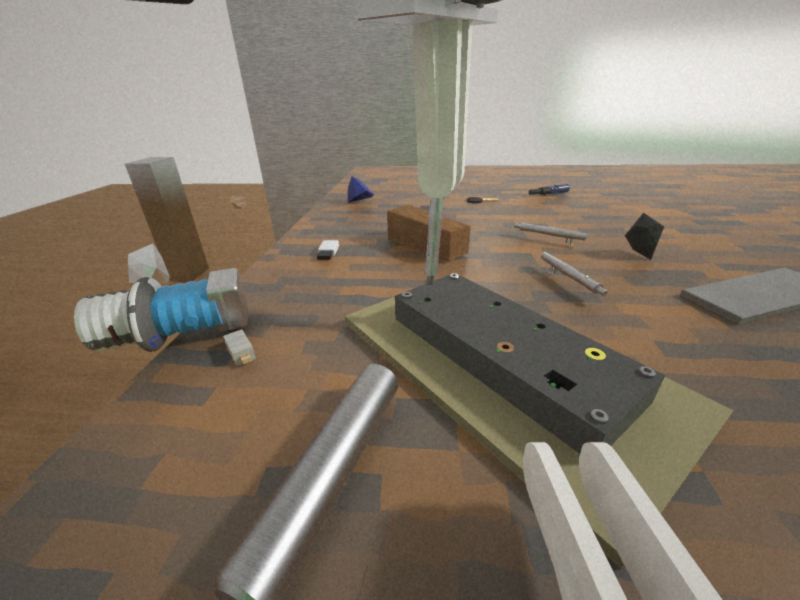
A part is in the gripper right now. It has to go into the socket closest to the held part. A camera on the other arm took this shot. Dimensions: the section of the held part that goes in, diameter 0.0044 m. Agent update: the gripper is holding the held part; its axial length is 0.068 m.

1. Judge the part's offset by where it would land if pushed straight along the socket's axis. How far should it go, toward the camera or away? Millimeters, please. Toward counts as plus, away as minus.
+2.8 mm
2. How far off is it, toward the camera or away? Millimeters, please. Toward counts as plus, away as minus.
-2.8 mm
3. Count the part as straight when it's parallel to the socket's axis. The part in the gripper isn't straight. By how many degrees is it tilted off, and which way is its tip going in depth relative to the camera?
9°, tip toward the camera
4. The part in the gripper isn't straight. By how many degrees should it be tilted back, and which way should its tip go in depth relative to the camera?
9°, tip away from the camera
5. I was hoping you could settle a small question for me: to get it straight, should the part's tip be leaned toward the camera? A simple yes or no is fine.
No
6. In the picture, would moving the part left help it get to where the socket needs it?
Yes
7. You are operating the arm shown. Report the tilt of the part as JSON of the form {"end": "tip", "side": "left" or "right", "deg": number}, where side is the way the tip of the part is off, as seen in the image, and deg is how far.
{"end": "tip", "side": "left", "deg": 3}
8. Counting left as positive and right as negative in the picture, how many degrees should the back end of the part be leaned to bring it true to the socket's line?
3°
